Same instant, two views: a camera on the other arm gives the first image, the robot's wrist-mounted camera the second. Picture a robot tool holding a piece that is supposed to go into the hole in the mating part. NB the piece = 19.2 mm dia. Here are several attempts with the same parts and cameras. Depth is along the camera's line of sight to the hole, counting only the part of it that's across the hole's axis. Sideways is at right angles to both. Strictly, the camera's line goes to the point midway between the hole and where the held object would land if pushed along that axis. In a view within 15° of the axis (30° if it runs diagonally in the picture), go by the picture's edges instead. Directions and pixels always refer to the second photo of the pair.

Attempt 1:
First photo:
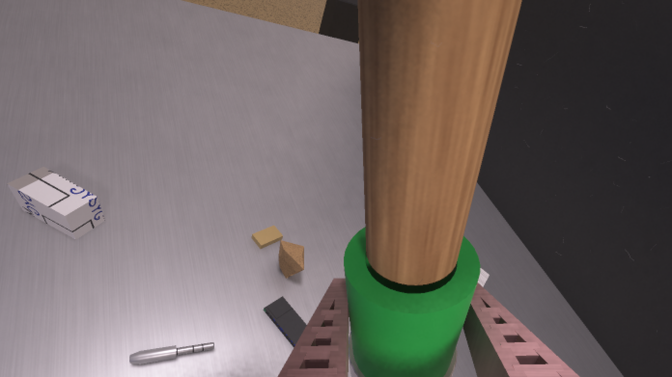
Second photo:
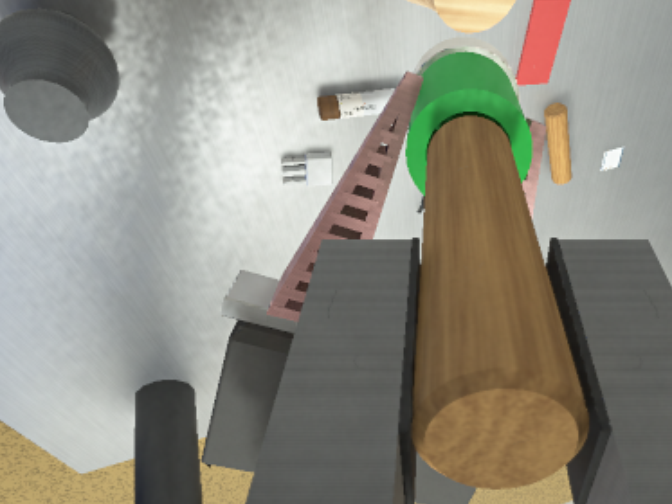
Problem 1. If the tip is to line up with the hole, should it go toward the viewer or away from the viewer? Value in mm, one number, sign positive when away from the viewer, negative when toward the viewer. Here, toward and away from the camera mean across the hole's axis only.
0.0

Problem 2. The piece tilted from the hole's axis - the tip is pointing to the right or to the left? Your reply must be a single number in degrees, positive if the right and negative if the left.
0

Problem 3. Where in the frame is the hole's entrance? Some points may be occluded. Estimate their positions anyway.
(469, 154)

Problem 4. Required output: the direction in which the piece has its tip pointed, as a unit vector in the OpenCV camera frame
[0.00, -0.59, 0.81]

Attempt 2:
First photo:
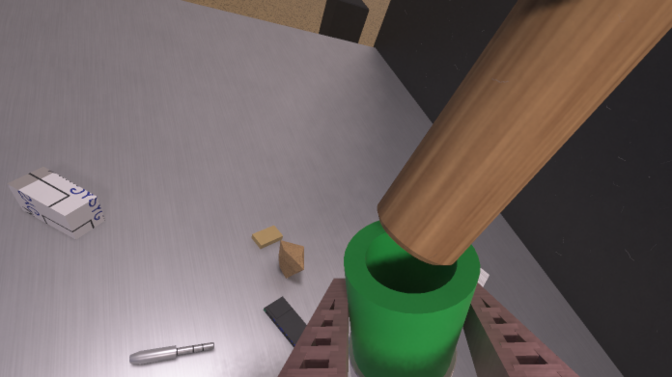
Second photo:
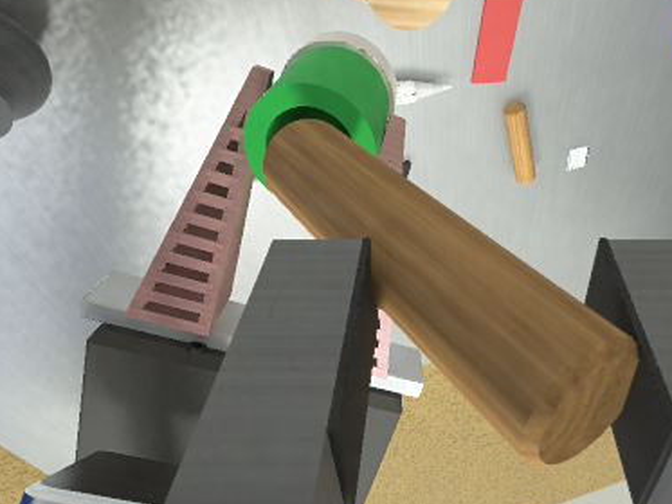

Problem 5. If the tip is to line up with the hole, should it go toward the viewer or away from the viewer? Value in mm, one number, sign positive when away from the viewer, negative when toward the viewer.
0.0

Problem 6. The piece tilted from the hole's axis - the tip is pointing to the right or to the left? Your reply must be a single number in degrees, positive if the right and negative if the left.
-30

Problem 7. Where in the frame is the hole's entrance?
(310, 151)

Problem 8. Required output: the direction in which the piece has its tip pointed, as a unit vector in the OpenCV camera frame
[-0.57, -0.52, 0.64]
